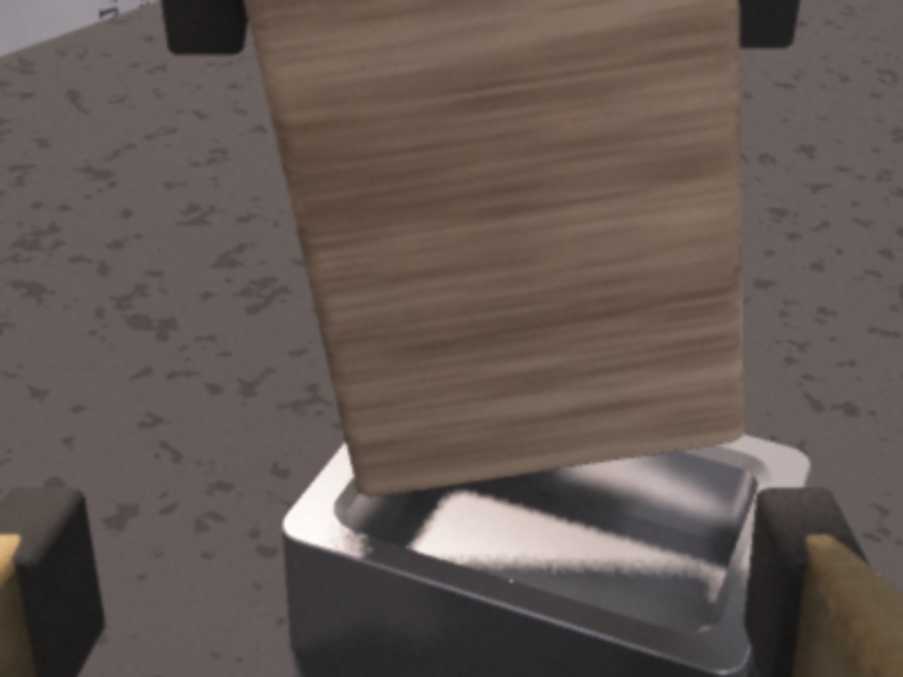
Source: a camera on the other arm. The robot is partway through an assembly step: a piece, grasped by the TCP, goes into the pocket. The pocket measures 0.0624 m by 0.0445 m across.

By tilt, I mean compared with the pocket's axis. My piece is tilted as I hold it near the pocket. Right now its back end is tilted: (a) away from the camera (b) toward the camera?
a
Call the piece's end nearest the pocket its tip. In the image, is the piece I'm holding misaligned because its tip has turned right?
Yes
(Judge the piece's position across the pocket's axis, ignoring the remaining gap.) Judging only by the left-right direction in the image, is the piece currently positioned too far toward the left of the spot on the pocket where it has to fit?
Yes
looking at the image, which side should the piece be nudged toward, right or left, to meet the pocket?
right
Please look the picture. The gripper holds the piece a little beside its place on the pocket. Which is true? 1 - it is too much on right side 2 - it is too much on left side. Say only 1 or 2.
2
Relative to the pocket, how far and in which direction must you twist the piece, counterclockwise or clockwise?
Twist it 26° clockwise.
